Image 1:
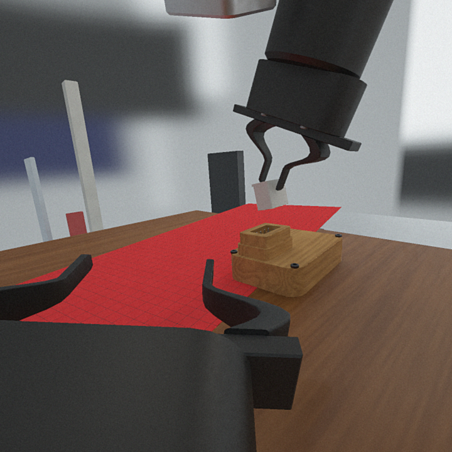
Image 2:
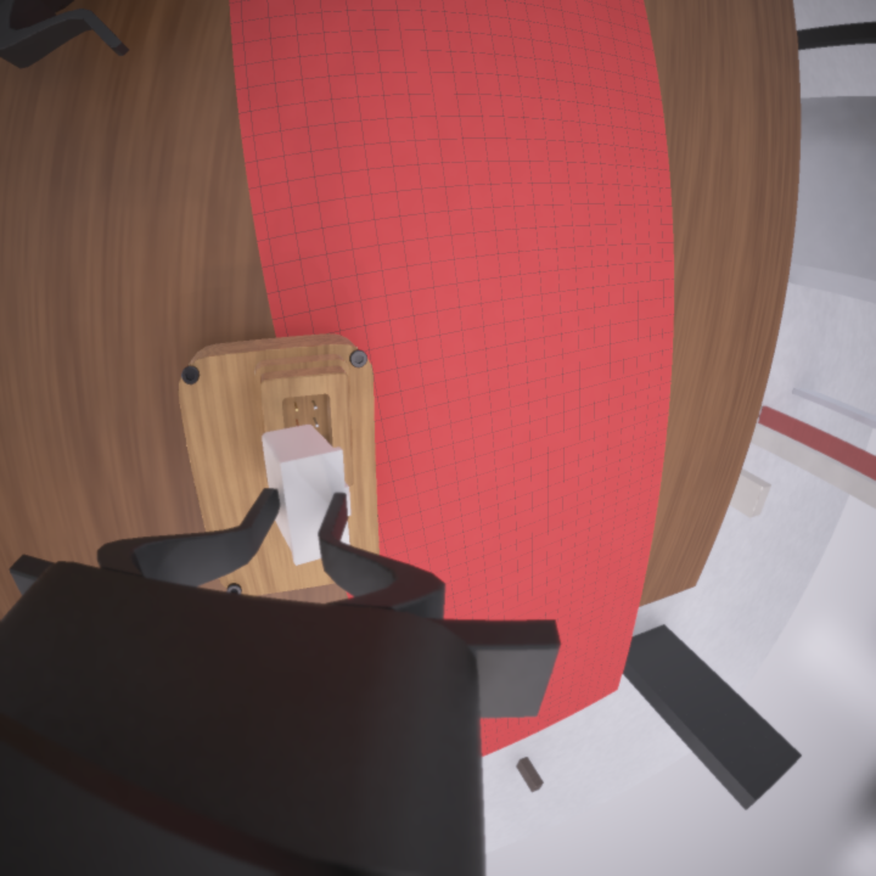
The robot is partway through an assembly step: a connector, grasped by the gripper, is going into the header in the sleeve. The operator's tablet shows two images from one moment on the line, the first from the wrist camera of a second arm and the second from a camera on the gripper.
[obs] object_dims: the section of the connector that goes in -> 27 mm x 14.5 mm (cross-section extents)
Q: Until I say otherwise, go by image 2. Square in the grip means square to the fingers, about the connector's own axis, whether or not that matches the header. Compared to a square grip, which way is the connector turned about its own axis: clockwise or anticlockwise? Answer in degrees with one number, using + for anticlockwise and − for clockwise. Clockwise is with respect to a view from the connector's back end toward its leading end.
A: 0
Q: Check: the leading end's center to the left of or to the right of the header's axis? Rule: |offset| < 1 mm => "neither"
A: left
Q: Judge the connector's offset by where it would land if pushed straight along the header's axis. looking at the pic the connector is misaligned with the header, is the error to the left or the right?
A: to the left
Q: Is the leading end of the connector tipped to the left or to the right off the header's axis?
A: left
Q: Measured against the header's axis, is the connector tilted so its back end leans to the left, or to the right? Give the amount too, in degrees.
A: 11 deg right
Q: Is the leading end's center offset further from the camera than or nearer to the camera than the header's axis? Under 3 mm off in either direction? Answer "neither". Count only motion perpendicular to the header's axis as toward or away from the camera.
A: neither
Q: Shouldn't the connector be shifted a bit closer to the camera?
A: Yes
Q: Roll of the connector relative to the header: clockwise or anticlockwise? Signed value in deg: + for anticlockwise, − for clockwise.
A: 0
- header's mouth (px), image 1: [265, 229]
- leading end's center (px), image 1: [273, 207]
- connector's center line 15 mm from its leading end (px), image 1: [270, 189]
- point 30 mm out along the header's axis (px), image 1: [264, 194]
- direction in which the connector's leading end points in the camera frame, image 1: [0.20, 0.97, 0.10]
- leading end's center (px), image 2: [292, 473]
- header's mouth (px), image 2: [309, 437]
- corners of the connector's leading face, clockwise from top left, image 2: [261, 432], [312, 423], [320, 508], [273, 520]
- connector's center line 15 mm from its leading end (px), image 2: [308, 497]
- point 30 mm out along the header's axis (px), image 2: [321, 479]
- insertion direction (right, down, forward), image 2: [-0.36, -0.37, 0.86]
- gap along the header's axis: 0.0194 m
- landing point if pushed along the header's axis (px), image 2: [287, 446]
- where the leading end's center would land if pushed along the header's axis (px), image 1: [274, 229]
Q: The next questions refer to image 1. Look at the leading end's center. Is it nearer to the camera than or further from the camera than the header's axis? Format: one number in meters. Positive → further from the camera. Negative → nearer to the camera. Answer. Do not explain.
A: -0.0020
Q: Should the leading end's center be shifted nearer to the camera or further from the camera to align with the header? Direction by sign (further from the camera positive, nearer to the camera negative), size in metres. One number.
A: 0.0020
